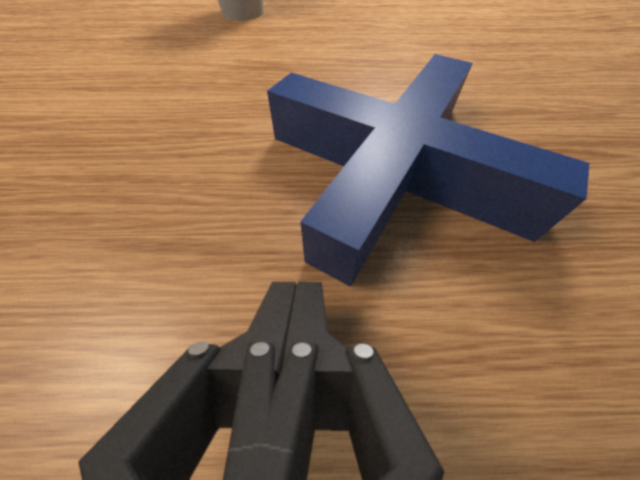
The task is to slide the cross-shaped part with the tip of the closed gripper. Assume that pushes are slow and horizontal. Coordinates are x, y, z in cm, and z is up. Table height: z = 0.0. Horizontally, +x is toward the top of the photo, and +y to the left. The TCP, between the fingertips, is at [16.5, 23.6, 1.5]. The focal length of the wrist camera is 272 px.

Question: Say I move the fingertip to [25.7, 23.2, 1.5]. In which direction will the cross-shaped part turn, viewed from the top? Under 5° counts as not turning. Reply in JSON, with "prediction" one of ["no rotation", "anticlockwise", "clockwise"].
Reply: {"prediction": "clockwise"}

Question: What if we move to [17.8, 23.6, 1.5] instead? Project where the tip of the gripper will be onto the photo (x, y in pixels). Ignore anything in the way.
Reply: [298, 274]

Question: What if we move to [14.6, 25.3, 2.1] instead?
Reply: [243, 353]
